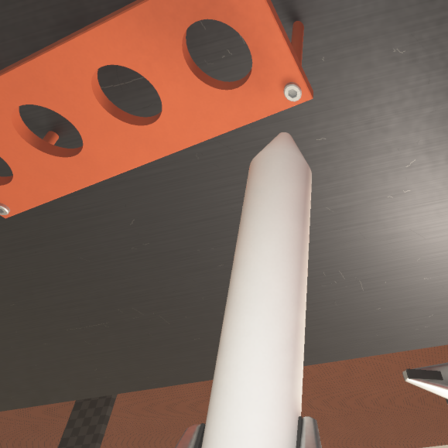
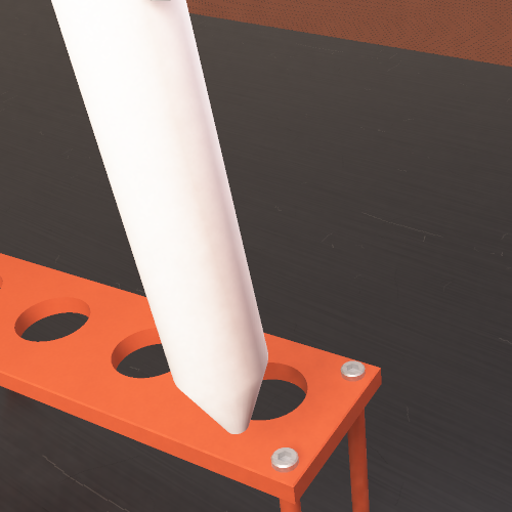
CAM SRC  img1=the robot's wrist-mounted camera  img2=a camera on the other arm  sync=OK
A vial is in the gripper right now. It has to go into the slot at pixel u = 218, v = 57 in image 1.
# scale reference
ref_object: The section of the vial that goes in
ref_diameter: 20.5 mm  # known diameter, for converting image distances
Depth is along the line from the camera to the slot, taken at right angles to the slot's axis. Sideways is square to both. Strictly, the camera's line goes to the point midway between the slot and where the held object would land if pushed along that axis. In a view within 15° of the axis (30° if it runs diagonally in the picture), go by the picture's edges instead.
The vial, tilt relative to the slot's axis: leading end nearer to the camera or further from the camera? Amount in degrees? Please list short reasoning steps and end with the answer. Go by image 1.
If it were straight, the vial would be seen about 34° from end-on
It's seen about 39° from end-on
Its back end leans 39 - 34 = 5° further from the camera, so its leading end points nearer to the camera
=> Nearer, 5°
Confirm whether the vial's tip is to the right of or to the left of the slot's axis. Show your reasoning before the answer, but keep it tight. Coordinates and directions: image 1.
Leading end at [284, 138], slot at [218, 57]
Gap along the axis ≈ 15.5 mm
Pushed straight in, it lands at [287, 114]
Its miss has a component of 79.8 px to the right
Scale that way ≈ 3.0 px/mm
Offset = 79.8 / 3.0 = 26.6 mm
=> Right
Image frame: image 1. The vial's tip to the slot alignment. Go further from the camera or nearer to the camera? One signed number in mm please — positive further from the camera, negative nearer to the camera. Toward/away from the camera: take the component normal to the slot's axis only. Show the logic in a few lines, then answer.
Image 1: leading end at [284, 138], slot at [218, 57]
Image 2: leading end at [237, 425], slot at [264, 390]
Let g be the gap along the axis, d the offset away from image 1's camera, and s the offset to the right in image 1
s ≈ 26.6 mm
In image 1 it looks 12.9 mm out along the axis: 0.46 g + 0.87 d - 0.17 s = 12.9
In image 2 it looks -6.8 mm out along the axis: 0.76 g - 0.11 d - 0.64 s = -6.8
Solving: g = 15.2 mm, d = 12.0 mm
=> -12.0
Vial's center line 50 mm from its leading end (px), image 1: [272, 250]
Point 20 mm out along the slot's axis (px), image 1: [207, 87]
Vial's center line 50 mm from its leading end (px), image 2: [186, 239]
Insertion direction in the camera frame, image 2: [0.07, 0.86, 0.51]
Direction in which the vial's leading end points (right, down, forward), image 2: [0.14, 0.83, 0.54]
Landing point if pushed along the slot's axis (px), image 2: [245, 475]
